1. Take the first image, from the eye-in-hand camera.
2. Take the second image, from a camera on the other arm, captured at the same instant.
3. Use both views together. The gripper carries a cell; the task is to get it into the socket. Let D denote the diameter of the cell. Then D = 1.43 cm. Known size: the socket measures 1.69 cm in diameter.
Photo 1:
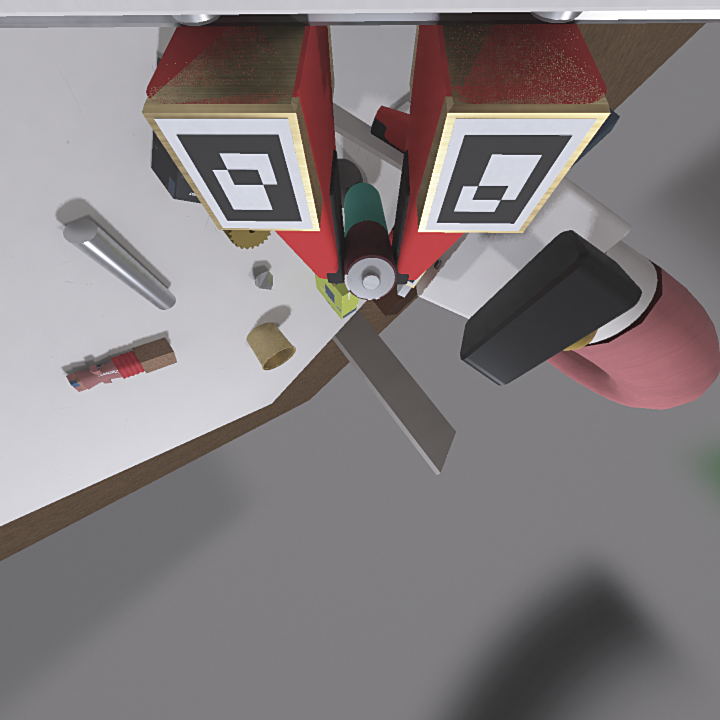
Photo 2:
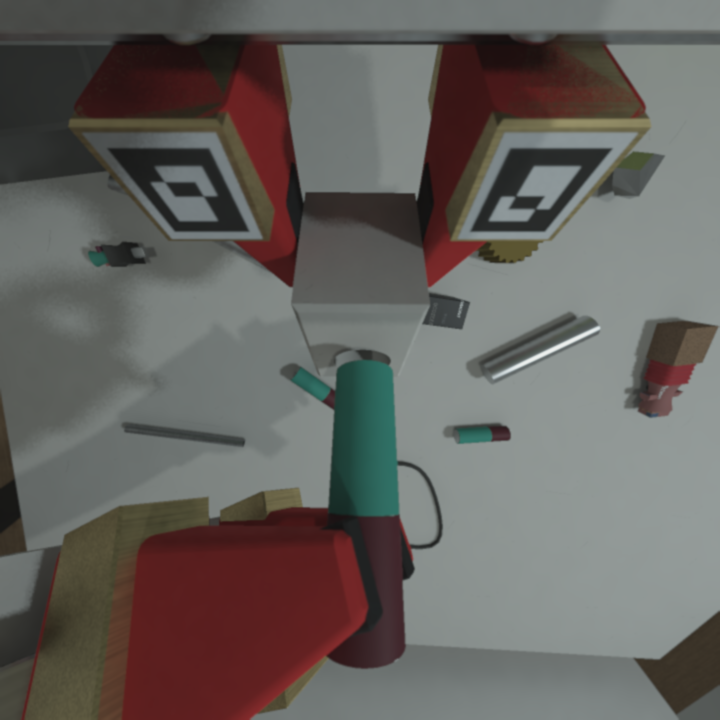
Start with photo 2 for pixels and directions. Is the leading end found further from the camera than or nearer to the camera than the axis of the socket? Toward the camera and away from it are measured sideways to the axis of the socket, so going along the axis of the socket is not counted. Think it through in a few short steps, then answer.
Photo 2: leading end at (364, 371), socket at (362, 362)
Photo 1: leading end at (362, 203), socket at (341, 184)
Let g be the gap along the axis, d the offset away from photo 2's camera, and s the offset to the right in photo 2
s ≈ 0.6 mm
In photo 2 it looks 2.3 mm out along the axis: 0.92 g + 0.4 d = 2.3
In photo 1 it looks 8.9 mm across the axis (right is positive): -0.98 d - 0.19 s = 8.9
Solving: g = 6.5 mm, d = -9.2 mm
Answer: nearer

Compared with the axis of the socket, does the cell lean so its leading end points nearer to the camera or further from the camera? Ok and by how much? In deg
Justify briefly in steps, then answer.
Leading end at (364, 371)
50 mm back along its center line: (362, 644)
If it were straight, that would be at (367, 637)
The difference has a component of 7.6 px nearer to the camera
At about 3.41 px/mm, that's 7.6 / 3.41 = 2.2 mm
Its rear end leans asin(2.2 / 50) = 3° that way, so its leading end points further from the camera
Answer: 3° further

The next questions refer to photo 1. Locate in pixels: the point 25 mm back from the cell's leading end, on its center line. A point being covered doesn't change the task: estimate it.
(366, 234)

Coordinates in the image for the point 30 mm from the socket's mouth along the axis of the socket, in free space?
(336, 218)

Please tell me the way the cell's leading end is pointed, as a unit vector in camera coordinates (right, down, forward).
[-0.04, -0.79, 0.62]

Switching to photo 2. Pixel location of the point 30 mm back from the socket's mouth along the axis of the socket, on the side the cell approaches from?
(362, 472)

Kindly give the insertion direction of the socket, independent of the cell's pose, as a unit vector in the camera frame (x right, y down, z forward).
[0.00, -0.91, 0.41]

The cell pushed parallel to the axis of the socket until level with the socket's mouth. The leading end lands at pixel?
(364, 348)

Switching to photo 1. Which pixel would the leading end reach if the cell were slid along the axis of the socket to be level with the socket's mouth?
(362, 196)
